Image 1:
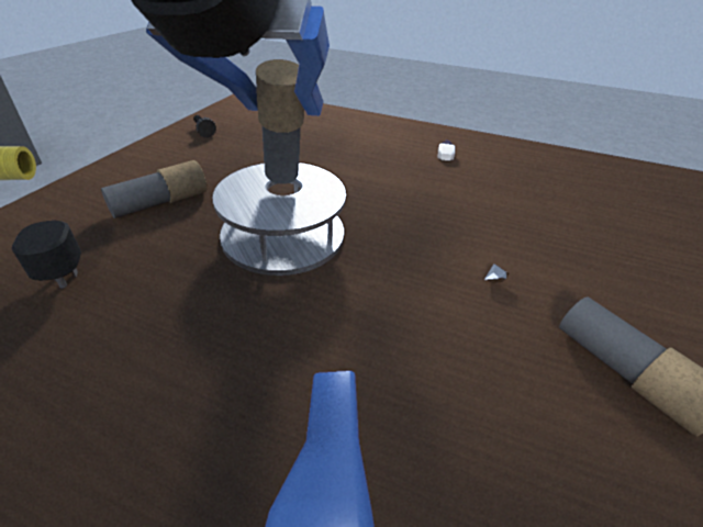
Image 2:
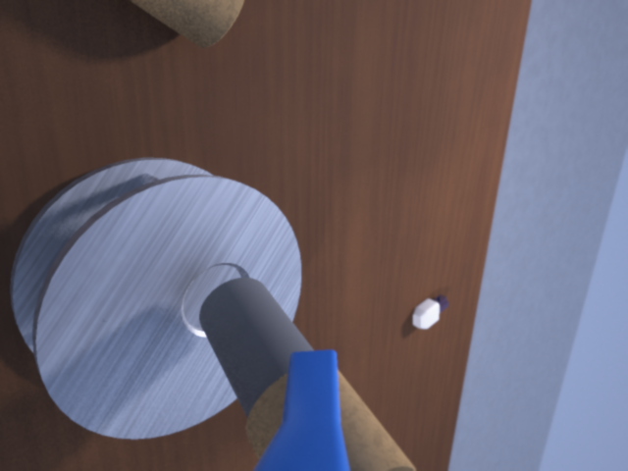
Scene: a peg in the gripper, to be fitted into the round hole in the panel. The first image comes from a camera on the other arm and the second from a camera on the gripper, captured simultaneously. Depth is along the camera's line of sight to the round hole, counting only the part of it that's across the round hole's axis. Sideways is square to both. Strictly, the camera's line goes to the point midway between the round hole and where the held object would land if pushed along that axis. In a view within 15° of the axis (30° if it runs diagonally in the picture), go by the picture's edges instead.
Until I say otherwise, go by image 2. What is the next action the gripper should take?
Swing the peg's back end 14 deg toward the top of the picture, pivoting on its leading end. Shift the peg 1 mm toward the bottom of the picture and 1 mm to the far side. Then guide it straight in.
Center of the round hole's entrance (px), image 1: [284, 185]
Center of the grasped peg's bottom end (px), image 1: [281, 172]
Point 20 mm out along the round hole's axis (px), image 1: [282, 163]
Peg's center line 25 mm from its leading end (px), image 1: [281, 147]
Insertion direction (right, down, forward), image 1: [-0.03, 0.78, 0.63]
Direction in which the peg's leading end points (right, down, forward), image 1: [-0.11, 0.60, 0.79]
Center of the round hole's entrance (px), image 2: [218, 300]
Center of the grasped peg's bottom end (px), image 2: [235, 308]
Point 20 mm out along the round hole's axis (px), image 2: [246, 321]
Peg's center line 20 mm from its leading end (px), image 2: [256, 342]
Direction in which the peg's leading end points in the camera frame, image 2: [-0.51, -0.46, 0.73]
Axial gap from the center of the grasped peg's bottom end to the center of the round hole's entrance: 12 mm
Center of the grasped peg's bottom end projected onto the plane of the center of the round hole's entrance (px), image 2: [219, 296]
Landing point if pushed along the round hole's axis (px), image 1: [282, 185]

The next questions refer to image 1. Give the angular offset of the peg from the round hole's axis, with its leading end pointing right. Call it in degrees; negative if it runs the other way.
-2

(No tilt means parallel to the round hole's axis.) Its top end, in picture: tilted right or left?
right
